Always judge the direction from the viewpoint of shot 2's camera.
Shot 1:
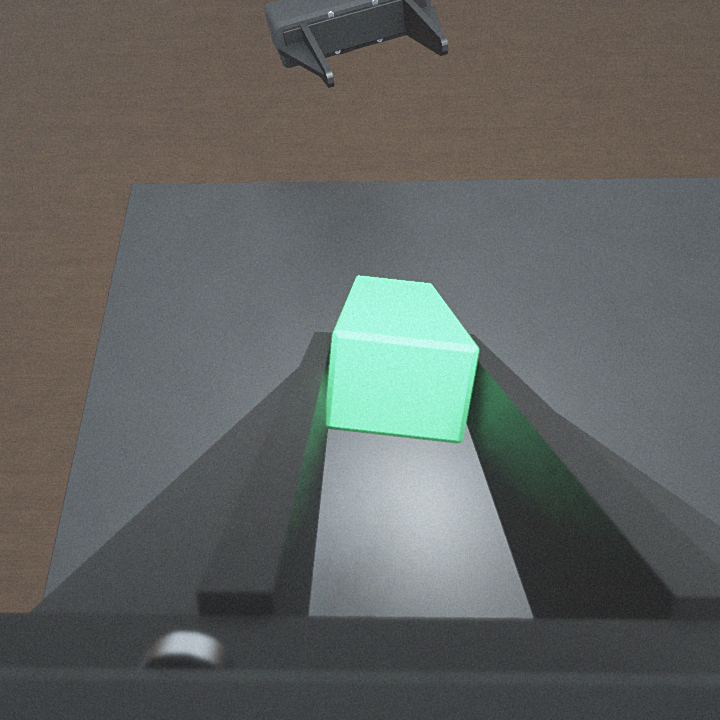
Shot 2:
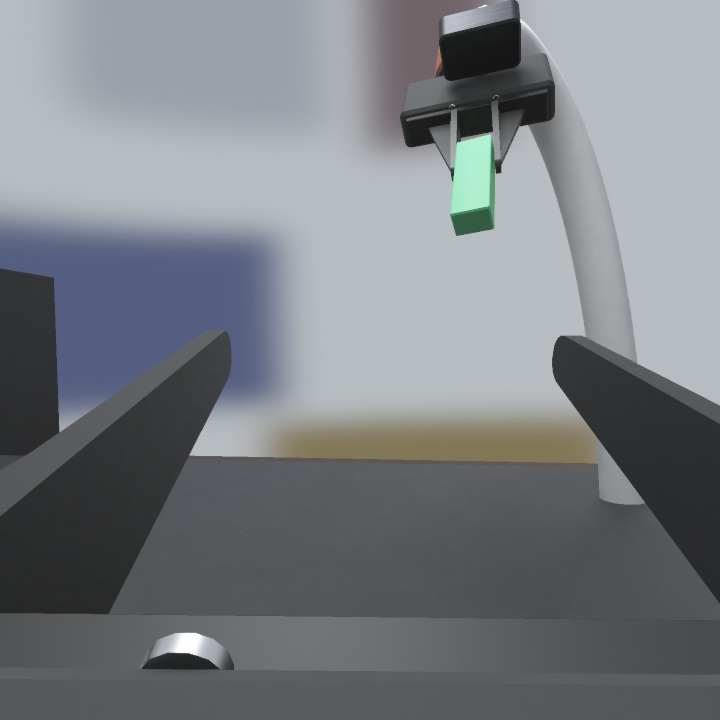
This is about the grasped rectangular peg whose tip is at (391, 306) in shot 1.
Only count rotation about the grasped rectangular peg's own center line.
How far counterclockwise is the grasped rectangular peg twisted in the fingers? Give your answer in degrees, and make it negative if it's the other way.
5
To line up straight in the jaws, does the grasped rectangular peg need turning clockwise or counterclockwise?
clockwise
